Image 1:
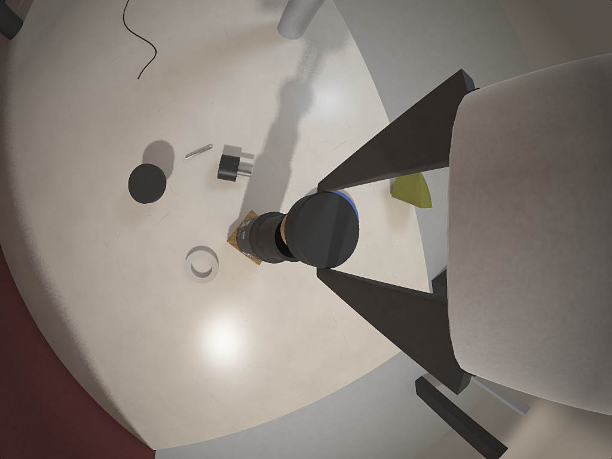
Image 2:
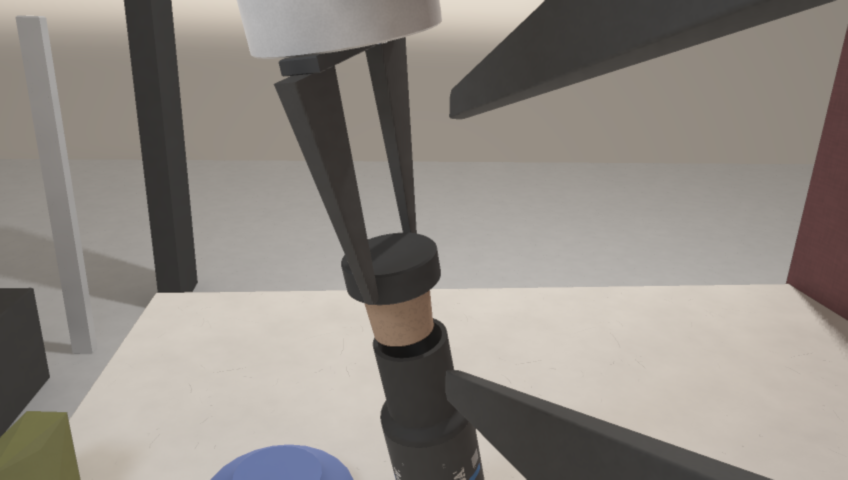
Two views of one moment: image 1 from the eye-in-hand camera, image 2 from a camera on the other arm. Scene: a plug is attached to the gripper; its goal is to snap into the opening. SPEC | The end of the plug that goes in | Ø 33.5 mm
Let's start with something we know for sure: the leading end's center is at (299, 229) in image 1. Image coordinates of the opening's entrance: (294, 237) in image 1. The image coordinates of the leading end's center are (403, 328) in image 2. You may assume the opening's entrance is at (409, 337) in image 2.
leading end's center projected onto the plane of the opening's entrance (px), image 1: (294, 230)
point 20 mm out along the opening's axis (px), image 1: (306, 236)
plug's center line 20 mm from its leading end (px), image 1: (311, 229)
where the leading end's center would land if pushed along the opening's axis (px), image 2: (406, 344)
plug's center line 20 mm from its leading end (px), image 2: (396, 294)

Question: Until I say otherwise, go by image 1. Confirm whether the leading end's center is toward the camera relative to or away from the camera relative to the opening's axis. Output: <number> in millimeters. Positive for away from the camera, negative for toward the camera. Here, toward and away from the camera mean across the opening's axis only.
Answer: -0.1
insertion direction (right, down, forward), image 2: [0.17, 0.88, 0.45]
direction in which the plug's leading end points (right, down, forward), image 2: [0.16, 0.90, 0.41]

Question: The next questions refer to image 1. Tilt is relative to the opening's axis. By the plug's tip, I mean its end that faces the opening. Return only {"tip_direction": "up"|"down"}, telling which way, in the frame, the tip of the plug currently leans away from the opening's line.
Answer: {"tip_direction": "up"}

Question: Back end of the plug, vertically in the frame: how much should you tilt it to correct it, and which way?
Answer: 2°, up
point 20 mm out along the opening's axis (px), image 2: (402, 305)
